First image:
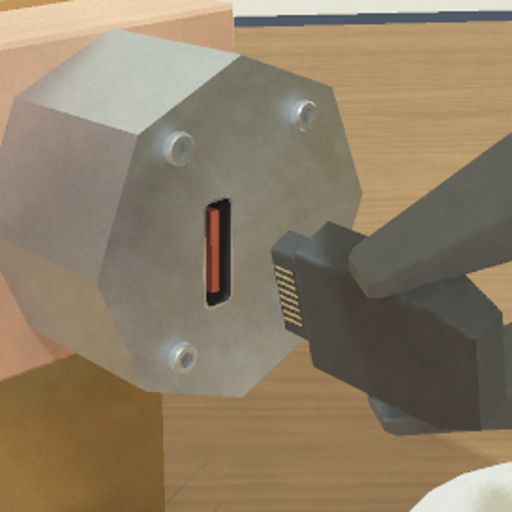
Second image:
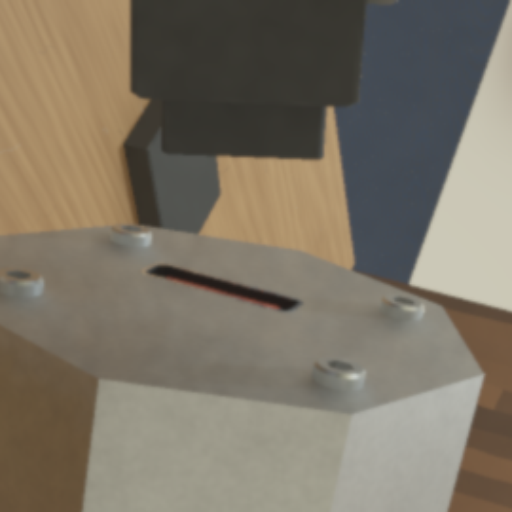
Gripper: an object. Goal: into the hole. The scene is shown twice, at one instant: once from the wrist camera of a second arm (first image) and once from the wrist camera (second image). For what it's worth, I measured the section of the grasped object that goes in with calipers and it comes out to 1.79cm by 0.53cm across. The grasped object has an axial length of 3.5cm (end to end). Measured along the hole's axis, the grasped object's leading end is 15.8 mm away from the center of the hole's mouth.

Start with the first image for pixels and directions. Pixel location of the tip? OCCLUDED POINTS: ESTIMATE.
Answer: [287, 280]
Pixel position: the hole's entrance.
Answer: [218, 253]
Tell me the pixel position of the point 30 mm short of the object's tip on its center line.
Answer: [456, 356]
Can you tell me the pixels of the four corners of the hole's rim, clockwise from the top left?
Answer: [205, 204], [230, 197], [230, 299], [206, 308]
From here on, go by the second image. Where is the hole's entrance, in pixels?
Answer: [221, 287]
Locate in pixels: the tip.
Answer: [242, 152]
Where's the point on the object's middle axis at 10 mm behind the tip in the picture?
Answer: [246, 59]
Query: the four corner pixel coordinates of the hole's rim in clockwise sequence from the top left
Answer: [141, 272], [160, 263], [301, 301], [287, 312]
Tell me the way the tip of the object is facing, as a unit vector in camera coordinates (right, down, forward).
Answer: [-0.04, 0.88, 0.47]
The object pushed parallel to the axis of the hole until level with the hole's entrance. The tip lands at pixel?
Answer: [220, 286]
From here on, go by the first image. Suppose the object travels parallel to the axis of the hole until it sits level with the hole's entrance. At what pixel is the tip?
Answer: [218, 253]
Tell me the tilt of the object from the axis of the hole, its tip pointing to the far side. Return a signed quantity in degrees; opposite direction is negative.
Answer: -8
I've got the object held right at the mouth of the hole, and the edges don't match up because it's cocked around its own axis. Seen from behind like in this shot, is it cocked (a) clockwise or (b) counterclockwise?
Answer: b
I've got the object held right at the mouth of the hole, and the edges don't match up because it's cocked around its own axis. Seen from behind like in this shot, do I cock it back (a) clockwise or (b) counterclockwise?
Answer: a
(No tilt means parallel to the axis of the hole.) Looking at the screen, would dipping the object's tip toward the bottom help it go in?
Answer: Yes
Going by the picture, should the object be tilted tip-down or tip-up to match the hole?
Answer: tip-down
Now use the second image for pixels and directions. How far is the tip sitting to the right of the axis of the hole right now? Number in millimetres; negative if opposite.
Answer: -0.1
